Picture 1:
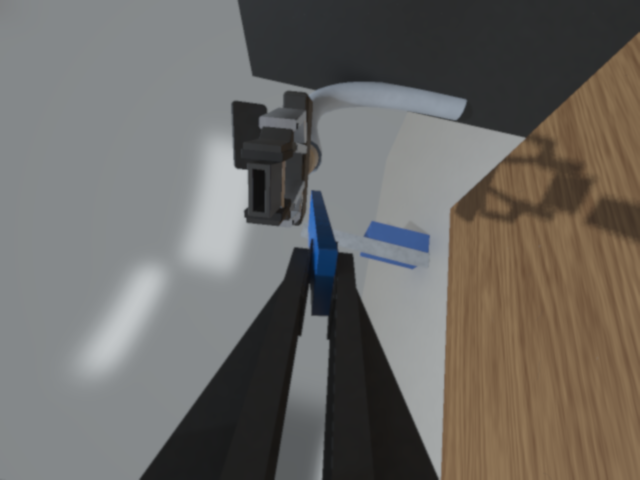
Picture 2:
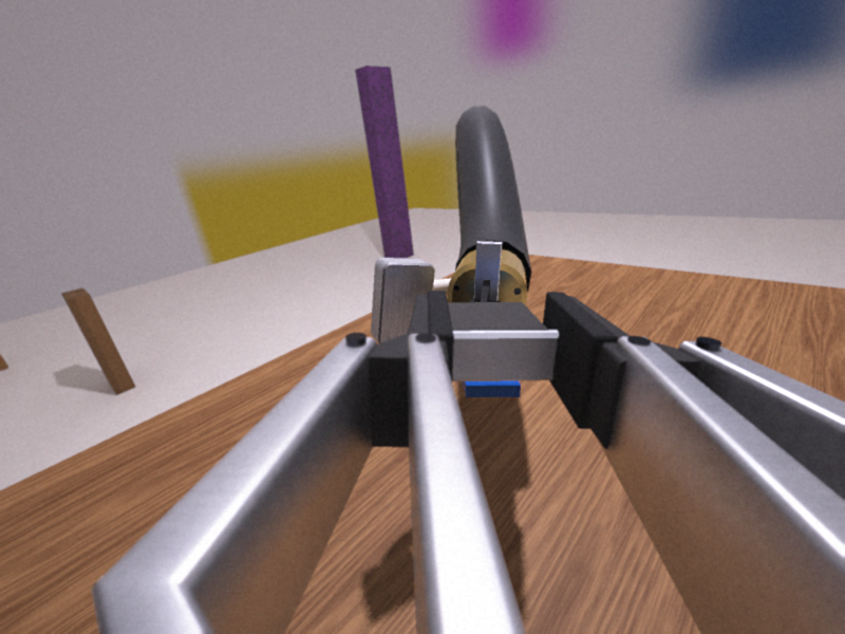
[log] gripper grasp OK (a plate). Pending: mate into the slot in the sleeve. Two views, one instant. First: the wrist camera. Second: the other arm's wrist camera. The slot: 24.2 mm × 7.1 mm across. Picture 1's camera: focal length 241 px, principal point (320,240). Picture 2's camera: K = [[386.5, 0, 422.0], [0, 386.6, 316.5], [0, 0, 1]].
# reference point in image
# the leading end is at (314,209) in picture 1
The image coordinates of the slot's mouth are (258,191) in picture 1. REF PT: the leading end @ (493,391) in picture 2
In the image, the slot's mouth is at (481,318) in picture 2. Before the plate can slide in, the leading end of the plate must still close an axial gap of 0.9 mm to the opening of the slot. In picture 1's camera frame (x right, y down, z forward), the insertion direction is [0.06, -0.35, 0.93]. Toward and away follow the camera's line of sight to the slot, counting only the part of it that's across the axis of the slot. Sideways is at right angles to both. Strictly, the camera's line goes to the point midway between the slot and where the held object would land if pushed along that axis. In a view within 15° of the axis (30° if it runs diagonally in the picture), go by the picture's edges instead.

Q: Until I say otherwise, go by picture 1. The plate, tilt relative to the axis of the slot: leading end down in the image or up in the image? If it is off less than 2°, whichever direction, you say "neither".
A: Up
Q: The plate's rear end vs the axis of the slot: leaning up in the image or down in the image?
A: Down
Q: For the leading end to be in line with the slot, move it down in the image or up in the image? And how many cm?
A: 1.01 cm up
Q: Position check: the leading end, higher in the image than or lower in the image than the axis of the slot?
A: Lower
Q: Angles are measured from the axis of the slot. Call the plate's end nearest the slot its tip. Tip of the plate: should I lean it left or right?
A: Right.
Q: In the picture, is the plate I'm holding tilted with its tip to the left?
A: Yes
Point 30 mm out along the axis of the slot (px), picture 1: (239,202)
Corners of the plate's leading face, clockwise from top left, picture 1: (311,189), (321,190), (317,228), (308,228)
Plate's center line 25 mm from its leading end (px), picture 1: (316,224)
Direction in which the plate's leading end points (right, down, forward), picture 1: [-0.06, -0.40, 0.92]
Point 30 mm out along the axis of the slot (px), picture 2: (468,295)
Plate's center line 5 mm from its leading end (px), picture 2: (491,386)
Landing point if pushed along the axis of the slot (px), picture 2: (493,392)
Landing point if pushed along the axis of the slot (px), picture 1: (314,209)
